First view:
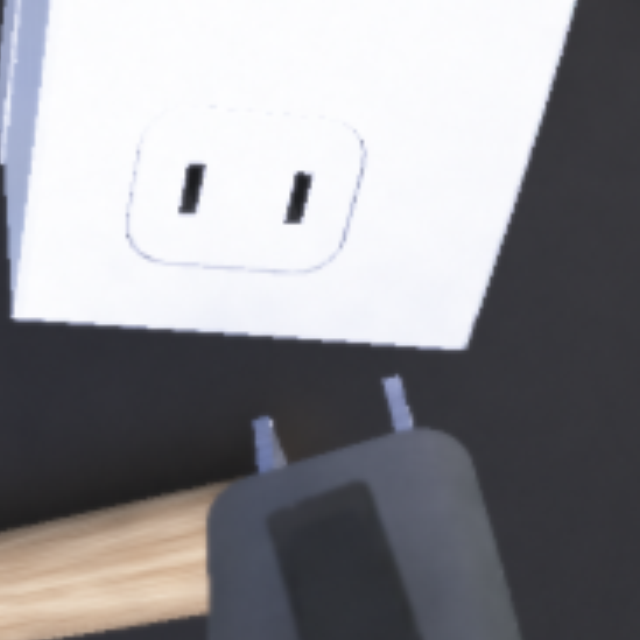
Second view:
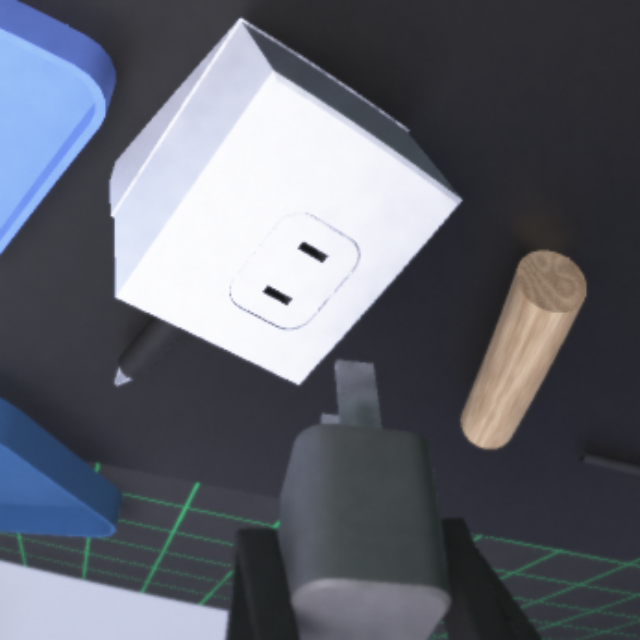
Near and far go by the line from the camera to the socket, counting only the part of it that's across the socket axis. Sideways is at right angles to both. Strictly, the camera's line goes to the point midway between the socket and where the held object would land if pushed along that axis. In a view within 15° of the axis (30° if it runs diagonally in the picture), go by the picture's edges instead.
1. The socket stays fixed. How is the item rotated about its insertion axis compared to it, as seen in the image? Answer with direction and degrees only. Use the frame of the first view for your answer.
counterclockwise 29 degrees
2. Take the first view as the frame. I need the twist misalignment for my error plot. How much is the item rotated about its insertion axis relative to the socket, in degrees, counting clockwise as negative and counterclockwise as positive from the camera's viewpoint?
29°
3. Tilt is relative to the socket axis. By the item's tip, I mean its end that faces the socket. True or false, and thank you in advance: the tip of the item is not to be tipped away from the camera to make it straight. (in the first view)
True
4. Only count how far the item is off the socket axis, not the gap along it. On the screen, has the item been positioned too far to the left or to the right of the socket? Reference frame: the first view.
It has been positioned too far to the right.
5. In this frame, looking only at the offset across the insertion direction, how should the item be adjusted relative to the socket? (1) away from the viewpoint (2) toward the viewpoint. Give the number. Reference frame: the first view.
2
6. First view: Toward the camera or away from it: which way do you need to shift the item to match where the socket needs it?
Toward
